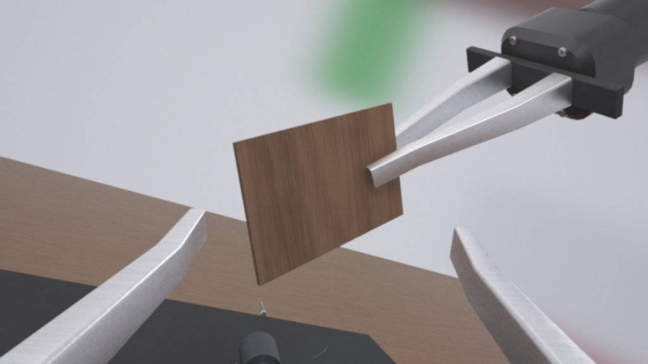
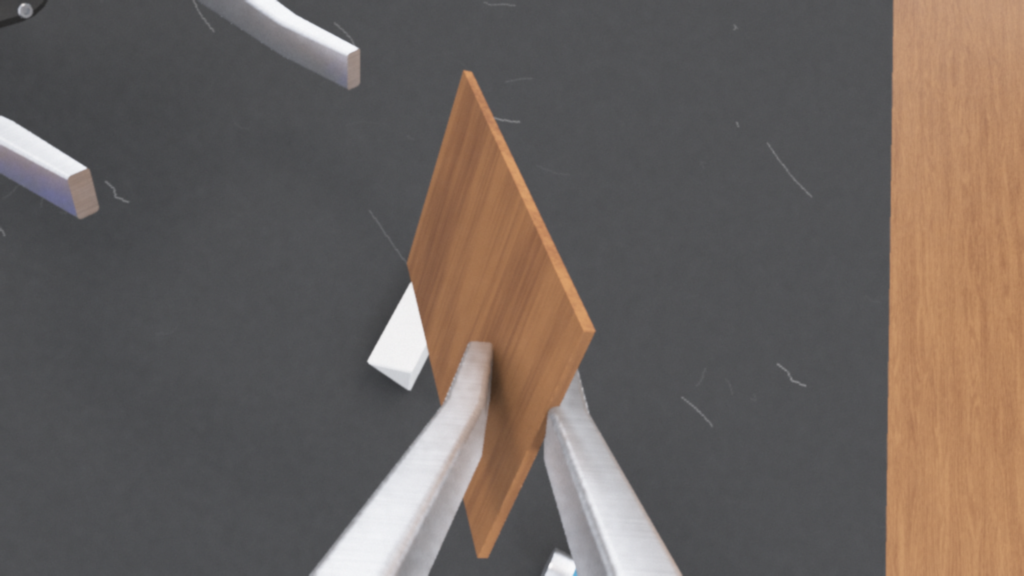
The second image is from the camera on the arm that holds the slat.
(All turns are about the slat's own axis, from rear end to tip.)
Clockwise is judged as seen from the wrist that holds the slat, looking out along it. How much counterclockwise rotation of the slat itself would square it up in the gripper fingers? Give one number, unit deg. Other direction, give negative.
+15
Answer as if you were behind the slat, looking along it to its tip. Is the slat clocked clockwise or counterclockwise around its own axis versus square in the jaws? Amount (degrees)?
clockwise, 15 degrees
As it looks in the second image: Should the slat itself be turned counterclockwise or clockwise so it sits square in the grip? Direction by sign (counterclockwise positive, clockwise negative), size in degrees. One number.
+15
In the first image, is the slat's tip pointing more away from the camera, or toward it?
toward
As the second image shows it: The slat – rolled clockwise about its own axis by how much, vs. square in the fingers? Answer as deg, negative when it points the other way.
+15
